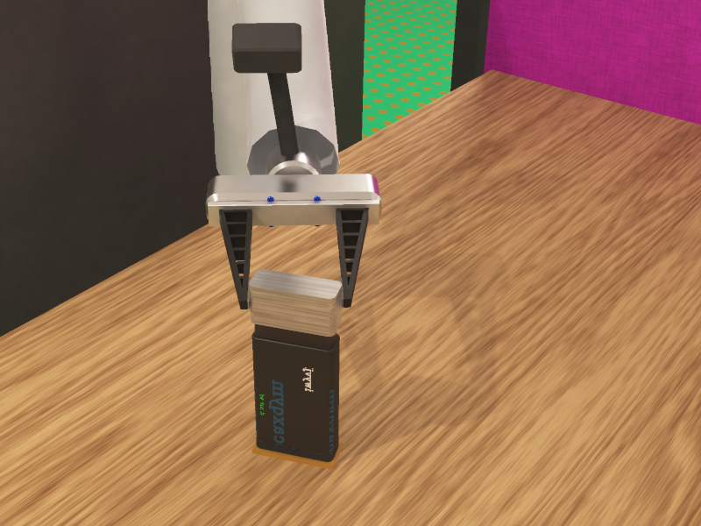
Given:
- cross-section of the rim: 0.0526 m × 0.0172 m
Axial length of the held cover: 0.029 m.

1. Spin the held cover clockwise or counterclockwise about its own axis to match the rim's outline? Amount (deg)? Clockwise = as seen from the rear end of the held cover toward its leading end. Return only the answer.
0°
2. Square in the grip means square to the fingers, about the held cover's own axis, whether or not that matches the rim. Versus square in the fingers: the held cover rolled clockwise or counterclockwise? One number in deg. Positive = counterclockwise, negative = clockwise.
-19
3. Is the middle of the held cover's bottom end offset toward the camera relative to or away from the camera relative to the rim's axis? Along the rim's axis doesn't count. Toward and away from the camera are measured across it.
toward
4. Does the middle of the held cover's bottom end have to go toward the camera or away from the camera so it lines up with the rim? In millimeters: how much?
away, 8.8 mm
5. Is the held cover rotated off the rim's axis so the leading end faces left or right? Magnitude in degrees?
0°
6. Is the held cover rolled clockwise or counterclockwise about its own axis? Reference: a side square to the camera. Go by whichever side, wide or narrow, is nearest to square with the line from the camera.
clockwise
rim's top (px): [295, 323]
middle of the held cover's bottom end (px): [295, 321]
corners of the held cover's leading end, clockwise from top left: [259, 305], [343, 319], [333, 338], [248, 323]
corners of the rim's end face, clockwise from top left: [262, 309], [338, 322], [330, 337], [253, 324]
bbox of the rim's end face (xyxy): [253, 309, 338, 337]
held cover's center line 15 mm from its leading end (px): [295, 301]
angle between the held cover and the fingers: 90°
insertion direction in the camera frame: [-0.02, 0.85, 0.52]
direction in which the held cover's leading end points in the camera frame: [-0.02, 0.86, 0.52]
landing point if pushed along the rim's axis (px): [296, 331]
